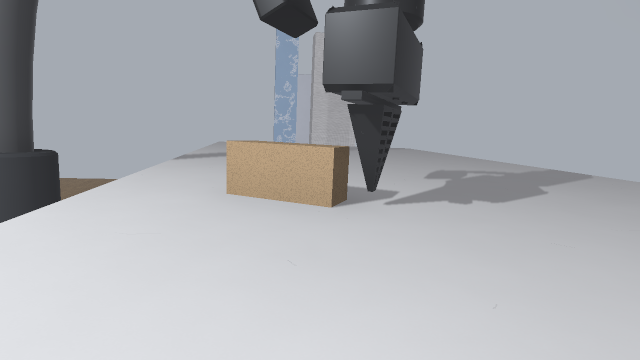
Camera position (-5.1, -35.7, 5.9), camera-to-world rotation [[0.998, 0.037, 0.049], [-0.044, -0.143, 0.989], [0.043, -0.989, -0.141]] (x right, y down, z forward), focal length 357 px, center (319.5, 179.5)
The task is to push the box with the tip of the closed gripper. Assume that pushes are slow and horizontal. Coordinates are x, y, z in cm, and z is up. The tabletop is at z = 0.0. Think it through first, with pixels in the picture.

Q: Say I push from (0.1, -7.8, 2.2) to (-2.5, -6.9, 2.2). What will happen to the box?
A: Center of mass: (287, 170)
Path: (367, 177) to (333, 174)
The line of the push goes through the center of mass.
That leaves almost no lever to turn it.
Answer: It slides along with almost no turn.
